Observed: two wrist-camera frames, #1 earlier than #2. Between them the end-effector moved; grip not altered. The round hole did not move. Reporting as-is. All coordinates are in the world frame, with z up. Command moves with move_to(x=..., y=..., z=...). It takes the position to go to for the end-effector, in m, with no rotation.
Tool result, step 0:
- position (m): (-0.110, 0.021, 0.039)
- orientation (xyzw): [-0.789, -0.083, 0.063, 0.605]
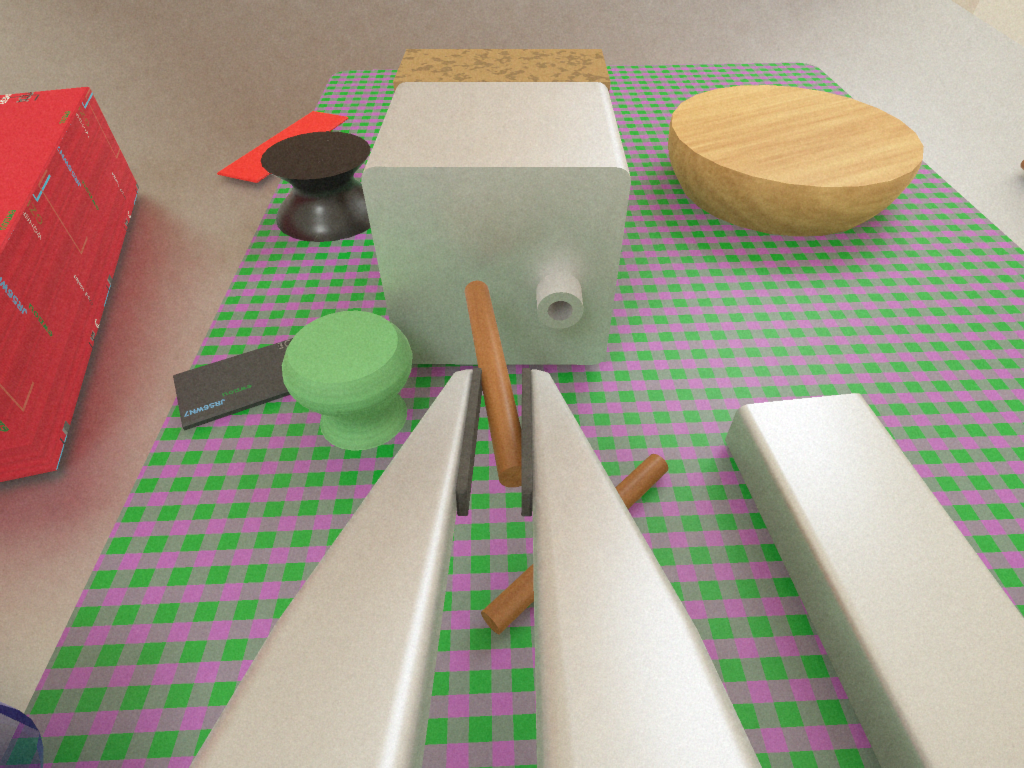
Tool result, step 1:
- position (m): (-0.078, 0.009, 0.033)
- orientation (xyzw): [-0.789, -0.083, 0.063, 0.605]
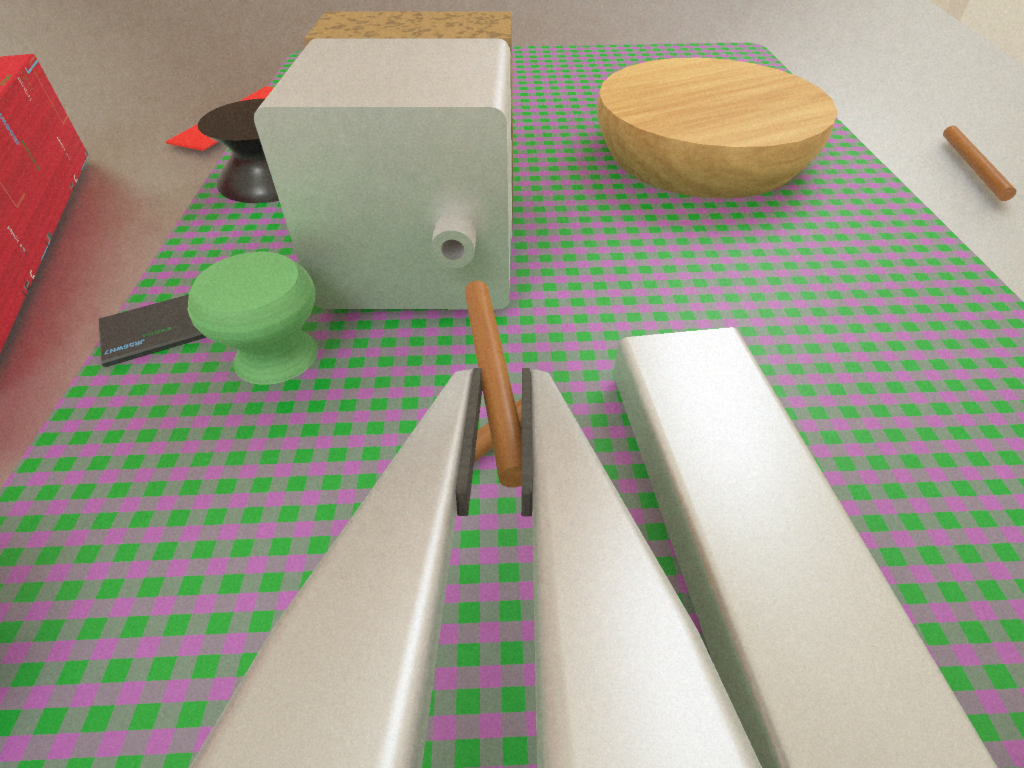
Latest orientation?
[-0.789, -0.083, 0.063, 0.605]
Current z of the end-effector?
0.033 m
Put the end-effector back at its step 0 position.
move_to(x=-0.110, y=0.021, z=0.039)
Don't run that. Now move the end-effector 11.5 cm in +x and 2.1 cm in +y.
move_to(x=0.037, y=0.030, z=0.033)
